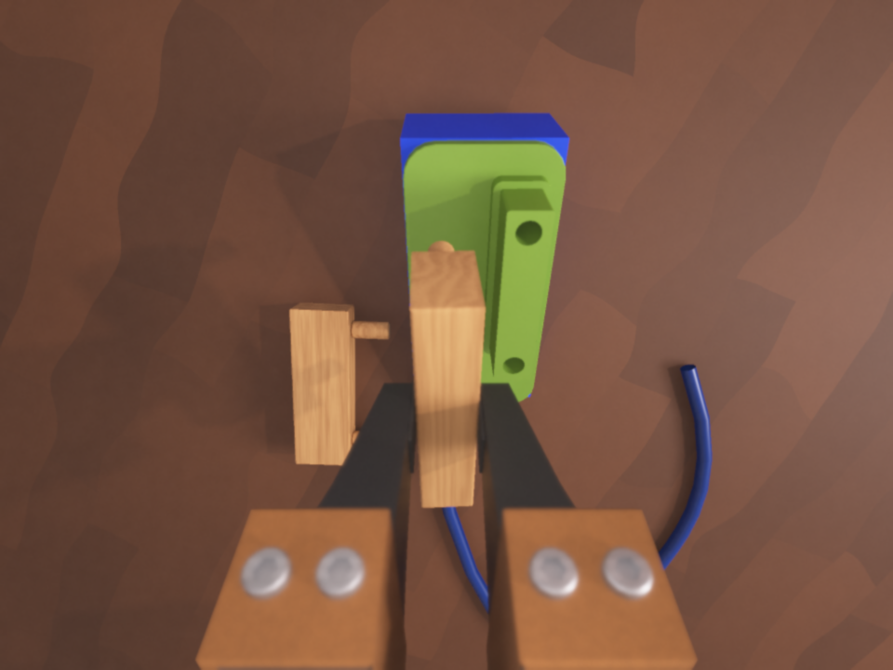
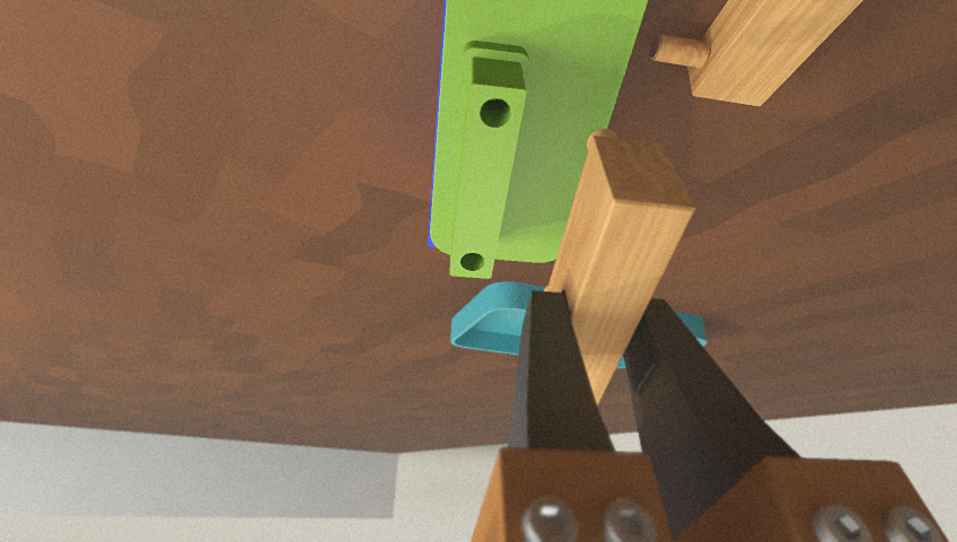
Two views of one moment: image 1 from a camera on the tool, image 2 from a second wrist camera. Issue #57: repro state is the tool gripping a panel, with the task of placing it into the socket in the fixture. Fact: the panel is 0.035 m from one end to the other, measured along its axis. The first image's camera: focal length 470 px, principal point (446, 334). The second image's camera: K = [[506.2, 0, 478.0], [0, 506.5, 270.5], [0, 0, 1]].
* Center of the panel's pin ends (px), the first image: (441, 326)
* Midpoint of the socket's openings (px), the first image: (520, 306)
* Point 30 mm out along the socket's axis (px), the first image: (538, 379)
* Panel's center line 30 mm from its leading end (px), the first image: (446, 410)
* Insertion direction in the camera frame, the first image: [-0.01, -0.61, 0.79]
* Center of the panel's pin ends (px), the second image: (575, 224)
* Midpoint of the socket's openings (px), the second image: (482, 196)
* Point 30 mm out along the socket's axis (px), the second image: (485, 281)
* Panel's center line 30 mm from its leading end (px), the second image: (595, 317)
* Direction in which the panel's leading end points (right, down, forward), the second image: [0.02, -0.67, 0.74]
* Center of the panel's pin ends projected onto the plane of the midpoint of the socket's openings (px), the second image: (570, 203)
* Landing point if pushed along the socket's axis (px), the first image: (441, 307)
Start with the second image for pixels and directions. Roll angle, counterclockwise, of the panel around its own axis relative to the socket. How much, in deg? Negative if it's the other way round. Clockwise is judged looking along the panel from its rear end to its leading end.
0
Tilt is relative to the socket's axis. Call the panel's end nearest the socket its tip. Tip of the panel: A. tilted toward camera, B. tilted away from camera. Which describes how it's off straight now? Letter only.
B
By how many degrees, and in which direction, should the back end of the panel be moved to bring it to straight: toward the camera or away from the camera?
2°, away from the camera
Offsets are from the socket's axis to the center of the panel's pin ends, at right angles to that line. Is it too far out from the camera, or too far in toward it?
Too far out from the camera, 6 mm.
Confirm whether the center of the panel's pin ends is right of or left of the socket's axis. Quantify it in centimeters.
Right, 2.1 cm
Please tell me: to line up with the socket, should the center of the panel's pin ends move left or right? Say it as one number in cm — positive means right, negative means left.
-2.1
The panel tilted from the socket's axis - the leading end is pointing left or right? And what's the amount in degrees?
Right, 1°
